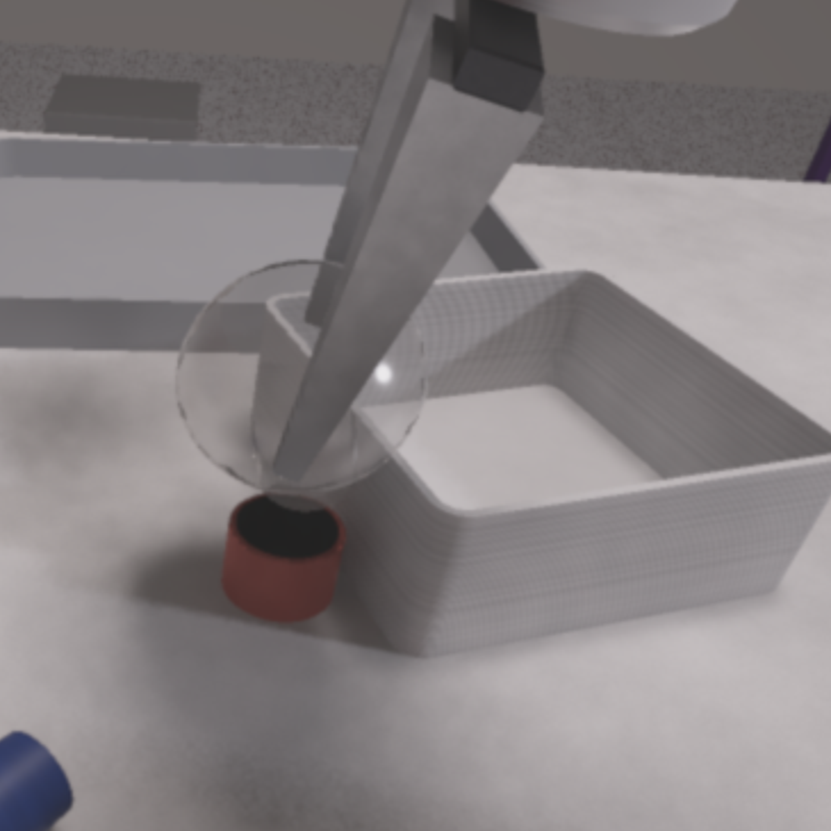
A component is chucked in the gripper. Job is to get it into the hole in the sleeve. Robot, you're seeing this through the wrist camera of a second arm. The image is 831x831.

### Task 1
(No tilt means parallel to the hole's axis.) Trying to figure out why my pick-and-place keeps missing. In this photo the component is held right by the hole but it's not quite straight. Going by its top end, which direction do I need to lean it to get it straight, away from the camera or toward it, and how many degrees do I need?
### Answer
Away from the camera, 19°
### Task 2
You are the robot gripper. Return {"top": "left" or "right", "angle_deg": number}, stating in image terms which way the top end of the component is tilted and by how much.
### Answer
{"top": "left", "angle_deg": 9}
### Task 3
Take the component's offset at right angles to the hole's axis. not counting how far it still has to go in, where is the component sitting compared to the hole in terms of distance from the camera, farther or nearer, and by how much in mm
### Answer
farther, 7.1 mm
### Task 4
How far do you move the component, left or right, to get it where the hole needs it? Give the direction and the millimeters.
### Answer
2.7 mm left
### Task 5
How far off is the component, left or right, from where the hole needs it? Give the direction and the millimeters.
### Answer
2.7 mm right
